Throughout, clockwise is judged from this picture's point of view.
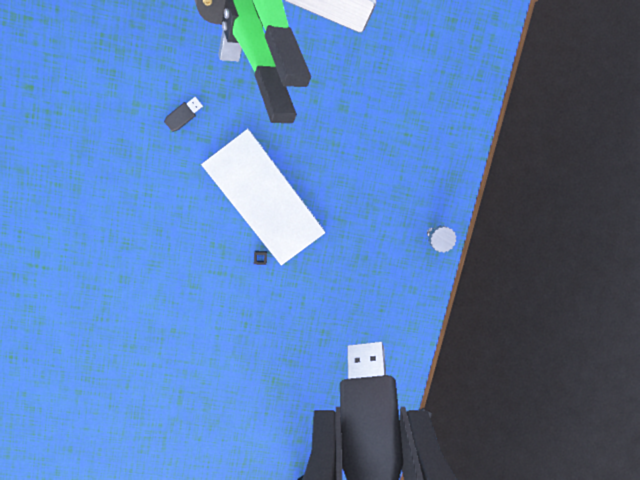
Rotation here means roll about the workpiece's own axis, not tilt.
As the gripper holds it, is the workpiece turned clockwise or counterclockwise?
counterclockwise
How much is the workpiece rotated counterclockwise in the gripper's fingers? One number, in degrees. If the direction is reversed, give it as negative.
15
